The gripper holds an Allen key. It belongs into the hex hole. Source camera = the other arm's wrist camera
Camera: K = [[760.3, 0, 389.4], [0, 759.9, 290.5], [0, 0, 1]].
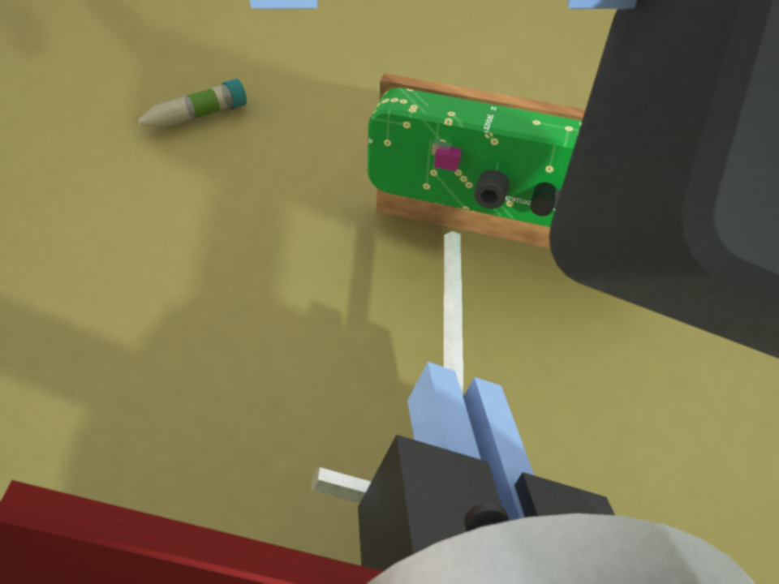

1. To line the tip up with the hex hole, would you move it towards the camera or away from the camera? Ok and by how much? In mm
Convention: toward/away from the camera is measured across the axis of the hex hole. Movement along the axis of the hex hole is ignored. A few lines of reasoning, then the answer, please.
Tip at (452, 237), hex hole at (489, 196)
Gap along the axis ≈ 20.3 mm
Pushed straight in, it lands at (470, 189)
Its miss has a component of 1.3 px towards the camera
Scale that way ≈ 3.07 px/mm
Offset = 1.3 / 3.07 = 0.4 mm
=> 0.4 mm away

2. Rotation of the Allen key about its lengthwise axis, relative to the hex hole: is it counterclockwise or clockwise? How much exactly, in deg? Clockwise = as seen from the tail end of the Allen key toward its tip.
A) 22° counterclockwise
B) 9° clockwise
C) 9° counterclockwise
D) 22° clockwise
D

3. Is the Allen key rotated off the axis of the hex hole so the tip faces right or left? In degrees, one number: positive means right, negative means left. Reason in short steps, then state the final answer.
Tip at (452, 237)
30 mm back along its center line: (453, 328)
If it were straight, that would be at (421, 323)
The difference has a component of 32.0 px right
At about 4.65 px/mm, that's 32.0 / 4.65 = 6.9 mm
Its tail end leans asin(6.9 / 30) = 13° that way, so its tip points left
=> -13

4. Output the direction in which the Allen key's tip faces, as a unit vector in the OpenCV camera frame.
[0.05, -0.71, 0.70]

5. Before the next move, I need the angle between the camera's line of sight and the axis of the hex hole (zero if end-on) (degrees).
38
